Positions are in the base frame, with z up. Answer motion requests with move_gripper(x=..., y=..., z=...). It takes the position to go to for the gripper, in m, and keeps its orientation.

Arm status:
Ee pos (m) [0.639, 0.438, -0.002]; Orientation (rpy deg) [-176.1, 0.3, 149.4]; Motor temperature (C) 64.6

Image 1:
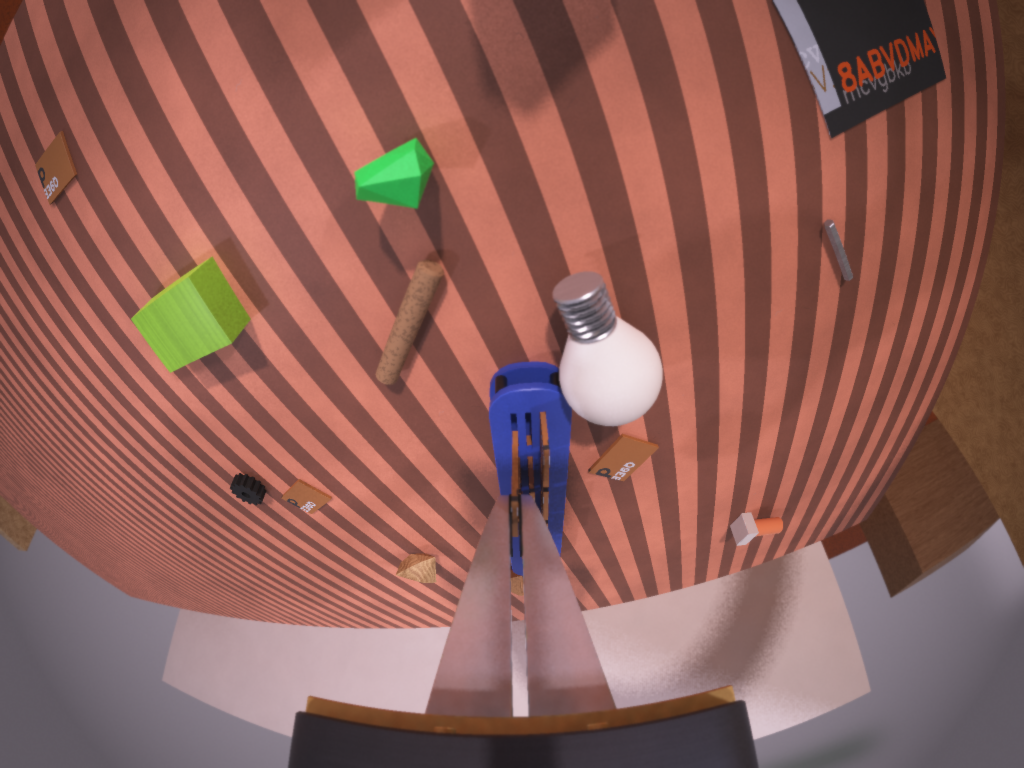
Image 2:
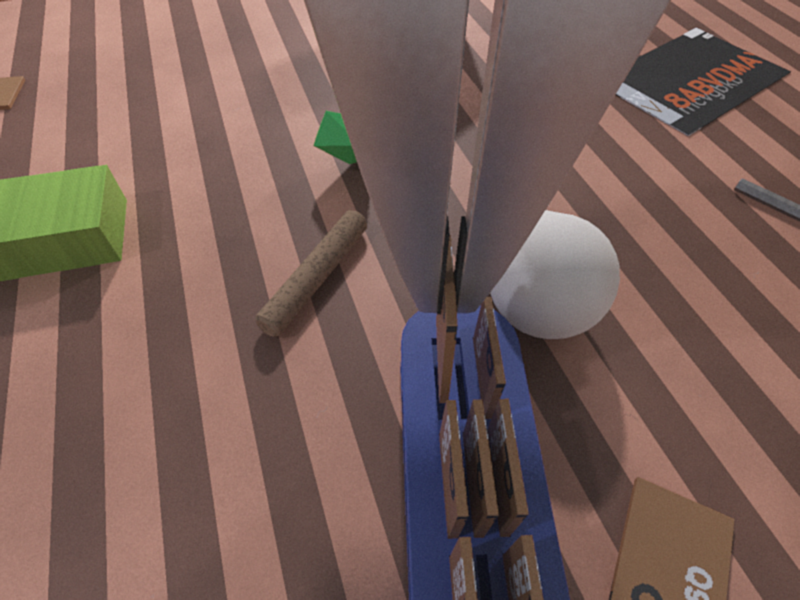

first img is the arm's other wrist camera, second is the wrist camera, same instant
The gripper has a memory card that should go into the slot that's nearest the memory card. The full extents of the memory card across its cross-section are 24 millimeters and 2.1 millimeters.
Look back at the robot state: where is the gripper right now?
[0.639, 0.438, -0.002]
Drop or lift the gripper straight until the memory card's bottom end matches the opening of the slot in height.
move_gripper(x=0.639, y=0.438, z=-0.011)
